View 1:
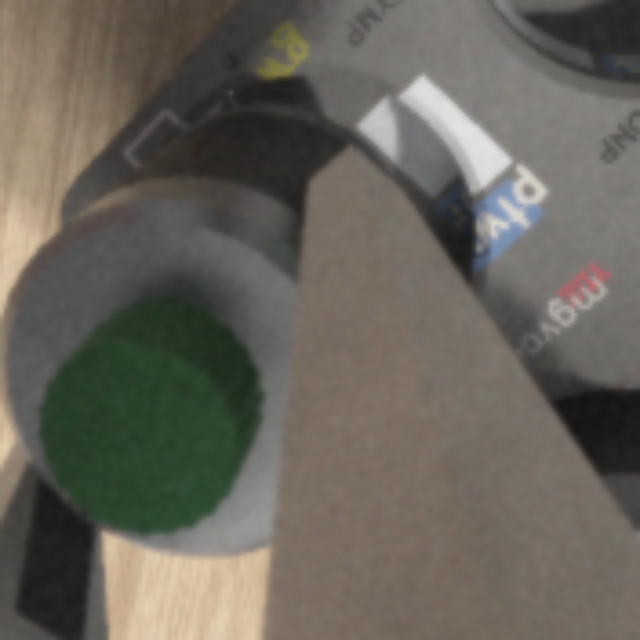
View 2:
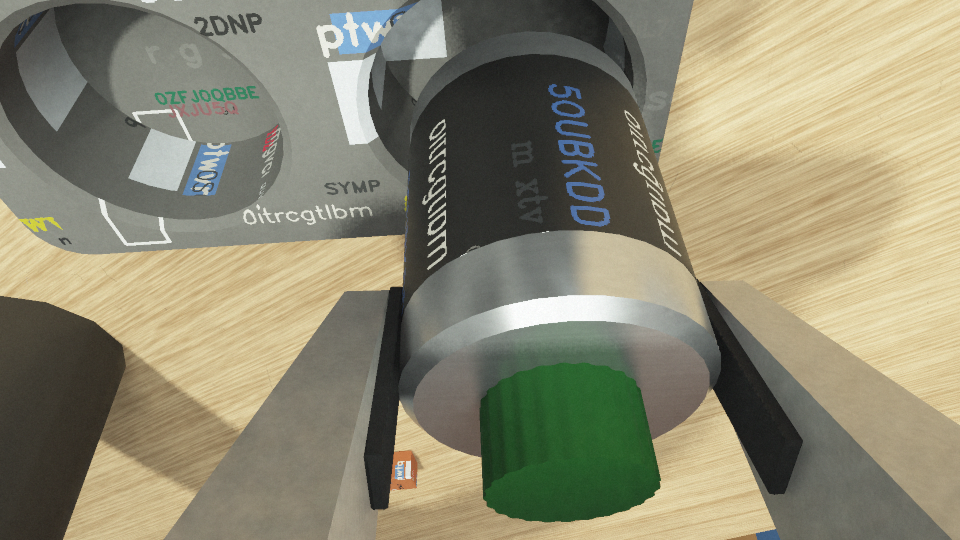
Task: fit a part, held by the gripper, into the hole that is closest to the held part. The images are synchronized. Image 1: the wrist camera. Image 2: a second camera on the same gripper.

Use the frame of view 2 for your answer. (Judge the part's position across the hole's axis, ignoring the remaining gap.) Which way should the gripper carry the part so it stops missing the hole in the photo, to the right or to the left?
It should carry it to the left.

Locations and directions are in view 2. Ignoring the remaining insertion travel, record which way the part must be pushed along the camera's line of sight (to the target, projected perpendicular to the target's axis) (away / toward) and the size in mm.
Toward, 4.2 mm

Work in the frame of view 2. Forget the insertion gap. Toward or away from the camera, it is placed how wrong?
Too far away from the camera

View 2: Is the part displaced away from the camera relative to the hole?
Yes
